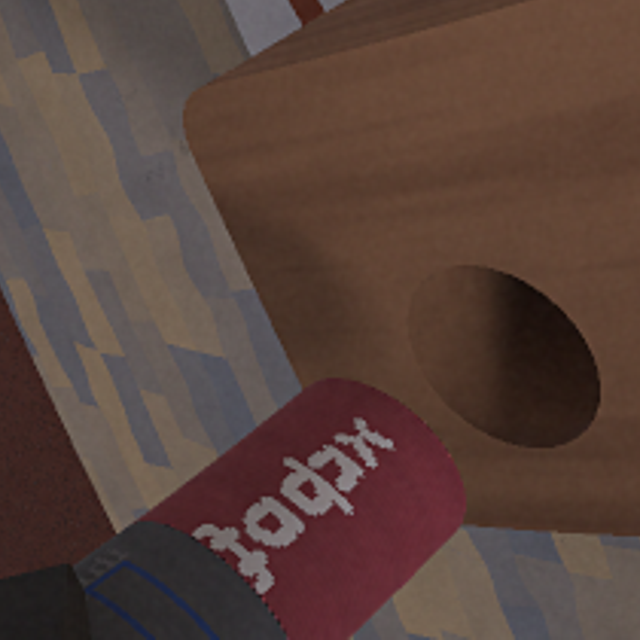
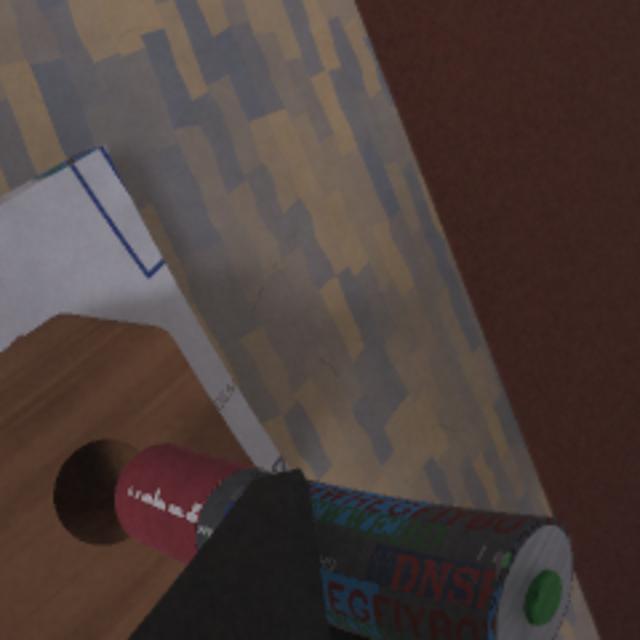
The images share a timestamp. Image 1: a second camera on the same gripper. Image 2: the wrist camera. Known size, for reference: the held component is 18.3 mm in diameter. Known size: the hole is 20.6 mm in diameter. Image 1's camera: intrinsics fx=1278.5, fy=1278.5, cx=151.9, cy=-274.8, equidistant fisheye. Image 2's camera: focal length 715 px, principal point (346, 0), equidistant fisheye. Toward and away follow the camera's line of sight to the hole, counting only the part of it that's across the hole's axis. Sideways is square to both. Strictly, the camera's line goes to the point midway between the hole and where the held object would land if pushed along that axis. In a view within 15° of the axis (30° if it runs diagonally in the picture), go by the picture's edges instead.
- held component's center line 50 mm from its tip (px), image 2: (419, 575)
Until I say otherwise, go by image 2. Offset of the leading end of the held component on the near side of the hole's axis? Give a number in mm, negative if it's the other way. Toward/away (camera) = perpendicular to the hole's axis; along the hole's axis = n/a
-0.6
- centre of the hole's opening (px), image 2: (106, 493)
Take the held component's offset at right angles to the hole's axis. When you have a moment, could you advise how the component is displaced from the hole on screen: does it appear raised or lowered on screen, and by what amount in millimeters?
Raised, 3.9 mm
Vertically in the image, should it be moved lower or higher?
Lower
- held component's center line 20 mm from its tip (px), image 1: (216, 603)
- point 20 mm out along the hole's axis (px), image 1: (361, 494)
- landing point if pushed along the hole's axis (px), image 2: (117, 475)
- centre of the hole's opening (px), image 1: (500, 360)
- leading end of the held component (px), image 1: (379, 461)
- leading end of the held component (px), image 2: (162, 494)
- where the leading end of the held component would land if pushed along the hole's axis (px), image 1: (472, 371)
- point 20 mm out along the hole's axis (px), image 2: (172, 523)
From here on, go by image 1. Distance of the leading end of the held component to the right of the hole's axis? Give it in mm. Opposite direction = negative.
-1.1
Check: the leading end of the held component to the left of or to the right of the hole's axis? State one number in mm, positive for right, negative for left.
-1.1
